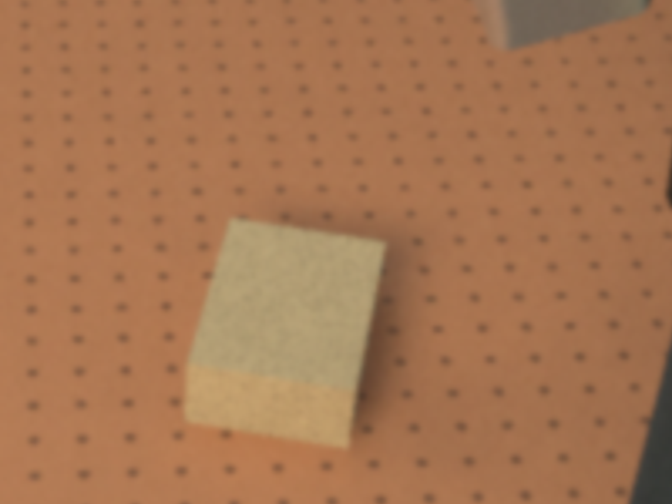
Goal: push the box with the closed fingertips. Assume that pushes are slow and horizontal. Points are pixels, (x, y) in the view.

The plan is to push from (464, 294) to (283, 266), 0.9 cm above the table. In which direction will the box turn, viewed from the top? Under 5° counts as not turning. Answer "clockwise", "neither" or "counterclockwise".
counterclockwise
